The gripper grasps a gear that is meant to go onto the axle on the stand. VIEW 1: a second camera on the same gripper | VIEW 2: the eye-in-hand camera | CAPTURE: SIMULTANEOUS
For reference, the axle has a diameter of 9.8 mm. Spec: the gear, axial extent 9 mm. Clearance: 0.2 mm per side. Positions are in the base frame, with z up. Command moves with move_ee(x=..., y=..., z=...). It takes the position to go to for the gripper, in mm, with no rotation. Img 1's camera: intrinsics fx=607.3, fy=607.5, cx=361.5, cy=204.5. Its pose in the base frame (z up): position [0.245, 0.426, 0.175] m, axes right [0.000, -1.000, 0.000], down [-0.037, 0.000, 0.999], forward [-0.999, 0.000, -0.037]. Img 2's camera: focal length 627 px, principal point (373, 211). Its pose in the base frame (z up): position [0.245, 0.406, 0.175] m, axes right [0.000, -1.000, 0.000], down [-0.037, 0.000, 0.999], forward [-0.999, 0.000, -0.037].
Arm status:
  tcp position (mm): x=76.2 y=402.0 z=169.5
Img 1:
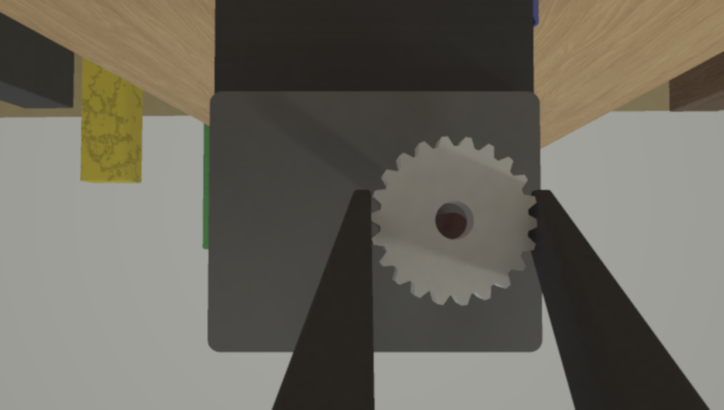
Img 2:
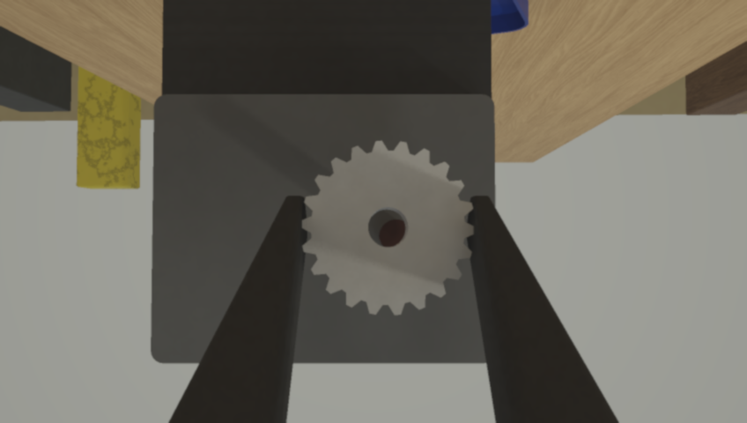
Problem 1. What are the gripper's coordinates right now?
x=76.2 y=402.0 z=169.5
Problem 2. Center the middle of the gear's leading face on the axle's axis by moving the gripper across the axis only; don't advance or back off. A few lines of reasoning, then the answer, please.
Now at x=76.2 y=402.0 z=169.5
Move by x=0.0 y=-3.1 z=2.1
x: 76.2 + 0.0 = 76.2
y: 402.0 - 3.1 = 398.9
z: 169.5 + 2.1 = 171.6
Answer: move_ee(x=76.2, y=398.9, z=171.6)
